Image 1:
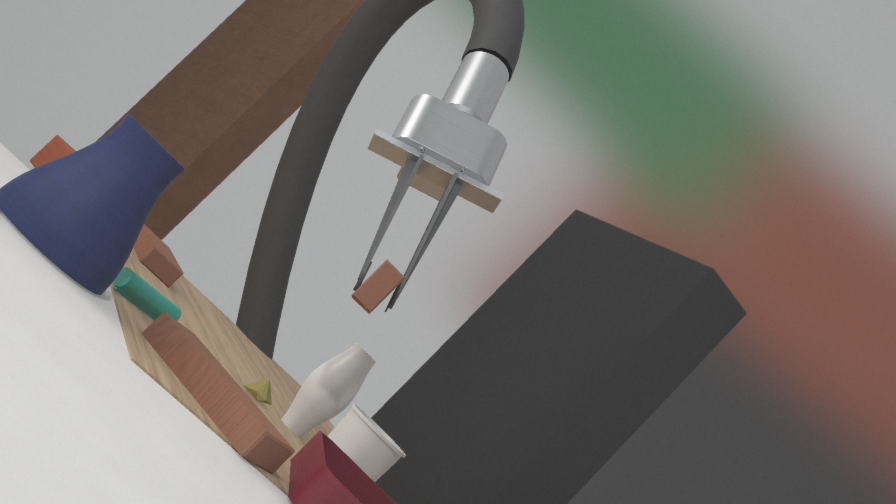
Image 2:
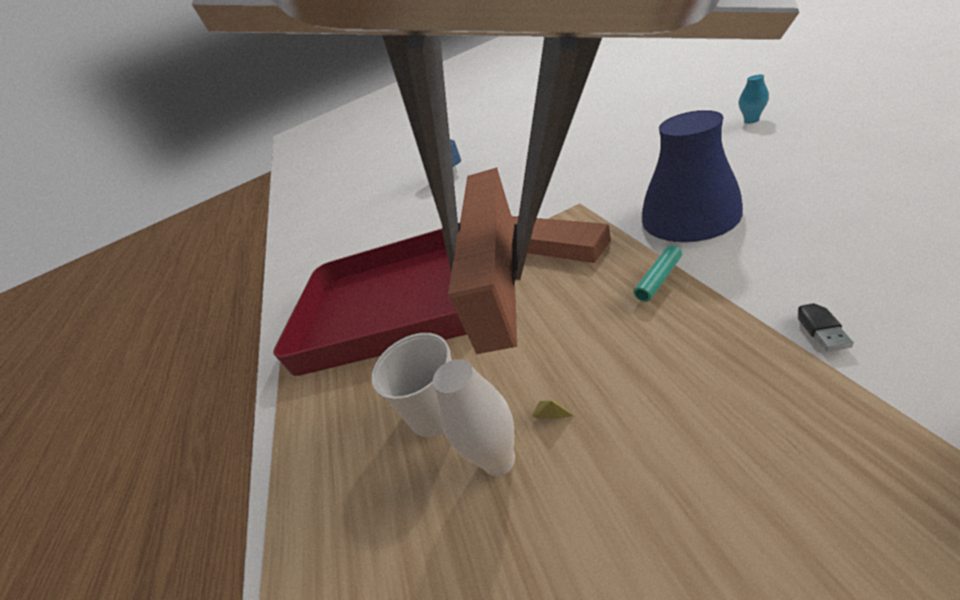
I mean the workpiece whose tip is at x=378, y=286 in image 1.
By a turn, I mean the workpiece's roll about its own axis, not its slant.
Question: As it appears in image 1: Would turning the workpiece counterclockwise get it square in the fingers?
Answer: yes
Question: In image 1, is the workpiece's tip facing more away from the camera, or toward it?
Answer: toward
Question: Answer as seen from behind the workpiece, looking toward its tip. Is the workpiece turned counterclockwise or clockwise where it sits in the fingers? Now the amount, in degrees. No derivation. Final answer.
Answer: counterclockwise, 18.1 deg
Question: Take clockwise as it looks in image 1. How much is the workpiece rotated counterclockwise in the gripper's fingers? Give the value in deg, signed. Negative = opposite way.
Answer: -18.1
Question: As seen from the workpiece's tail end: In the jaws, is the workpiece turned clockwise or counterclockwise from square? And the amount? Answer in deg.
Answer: counterclockwise, 18.1 deg
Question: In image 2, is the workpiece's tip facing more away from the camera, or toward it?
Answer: away
